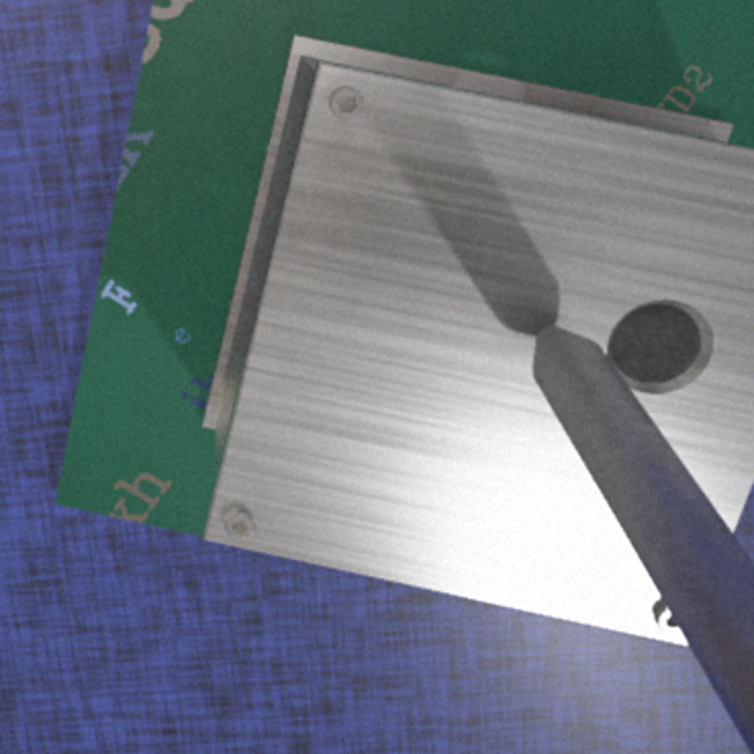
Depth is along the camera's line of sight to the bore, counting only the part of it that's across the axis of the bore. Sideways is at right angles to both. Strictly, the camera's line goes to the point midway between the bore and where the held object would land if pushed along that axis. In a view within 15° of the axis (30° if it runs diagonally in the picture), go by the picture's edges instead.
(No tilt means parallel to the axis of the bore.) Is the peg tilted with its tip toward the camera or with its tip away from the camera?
It's tilted 12.6° with its tip toward the camera.

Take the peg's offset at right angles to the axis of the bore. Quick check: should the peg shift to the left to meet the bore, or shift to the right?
It should shift to the right.

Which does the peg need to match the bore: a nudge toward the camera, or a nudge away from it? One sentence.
It needs a nudge away from the camera.

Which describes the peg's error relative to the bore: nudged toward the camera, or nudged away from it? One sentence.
It's nudged toward the camera.
